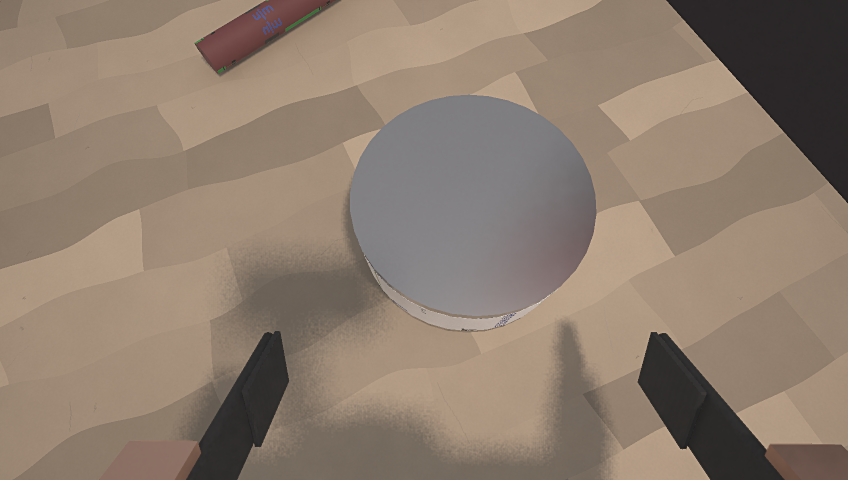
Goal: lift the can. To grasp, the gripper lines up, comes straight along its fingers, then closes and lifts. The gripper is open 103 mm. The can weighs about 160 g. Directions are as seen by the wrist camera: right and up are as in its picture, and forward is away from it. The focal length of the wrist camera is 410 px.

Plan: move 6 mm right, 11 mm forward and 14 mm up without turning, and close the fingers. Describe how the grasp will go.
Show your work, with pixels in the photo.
Open fingertips: (316, 301) and (643, 301)
Their height above the table: 34 mm
Way in: clear.
The fingers overlap it by 4 mm from their tips.
They meet a corner or a slope.
That's too steep for friction to hold.
Answer: It slips out as the fingers close.
